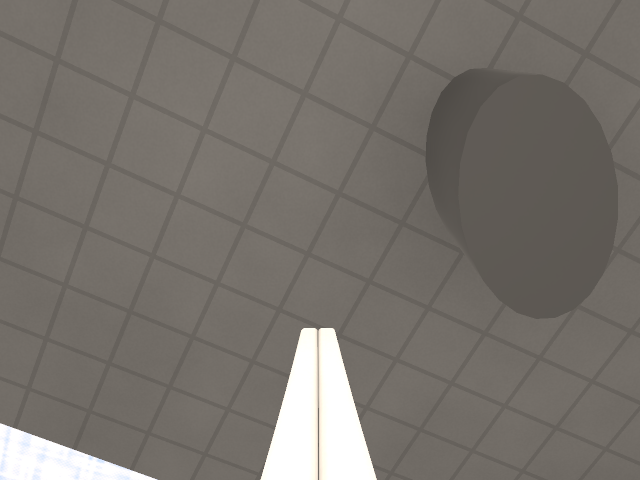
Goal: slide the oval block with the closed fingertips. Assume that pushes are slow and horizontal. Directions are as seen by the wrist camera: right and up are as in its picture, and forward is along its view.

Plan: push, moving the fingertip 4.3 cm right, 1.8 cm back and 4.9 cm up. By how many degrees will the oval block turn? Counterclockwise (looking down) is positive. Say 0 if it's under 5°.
-35

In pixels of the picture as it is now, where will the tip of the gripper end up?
(488, 156)
